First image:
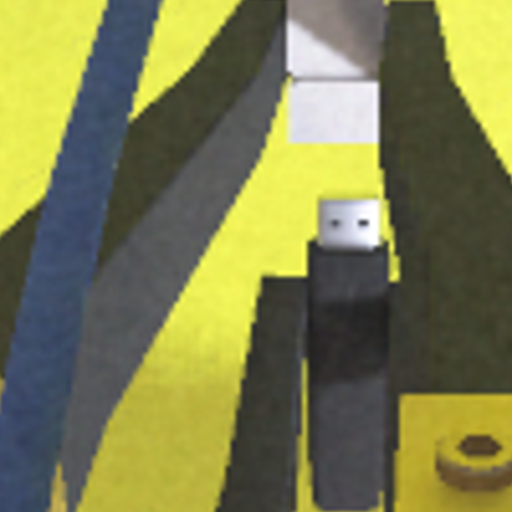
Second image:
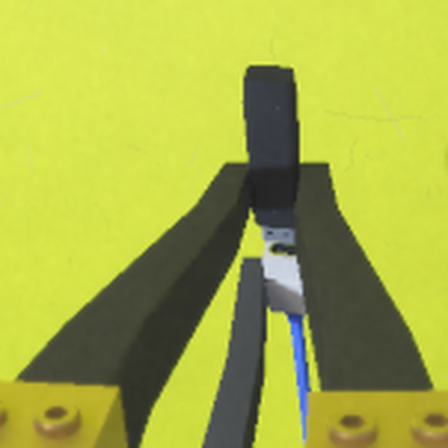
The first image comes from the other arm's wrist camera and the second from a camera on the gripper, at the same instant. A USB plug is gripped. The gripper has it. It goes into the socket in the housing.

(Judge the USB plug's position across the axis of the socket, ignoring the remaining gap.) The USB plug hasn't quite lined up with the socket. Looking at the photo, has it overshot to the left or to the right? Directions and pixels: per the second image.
It has overshot to the left.

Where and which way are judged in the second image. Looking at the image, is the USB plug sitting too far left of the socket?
Yes

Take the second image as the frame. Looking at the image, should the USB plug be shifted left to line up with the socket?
No

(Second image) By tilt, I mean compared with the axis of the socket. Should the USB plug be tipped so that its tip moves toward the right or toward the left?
Its tip should move toward the right.

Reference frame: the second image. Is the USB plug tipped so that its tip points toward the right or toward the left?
Its tip points toward the left.

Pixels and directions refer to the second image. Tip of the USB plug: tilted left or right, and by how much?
Left by 2°

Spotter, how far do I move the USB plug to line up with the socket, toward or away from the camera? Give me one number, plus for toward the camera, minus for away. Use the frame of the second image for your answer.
-2.7 mm

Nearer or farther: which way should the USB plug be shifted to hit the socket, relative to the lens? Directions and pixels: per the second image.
Farther

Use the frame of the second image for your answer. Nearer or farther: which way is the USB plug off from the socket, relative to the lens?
Nearer
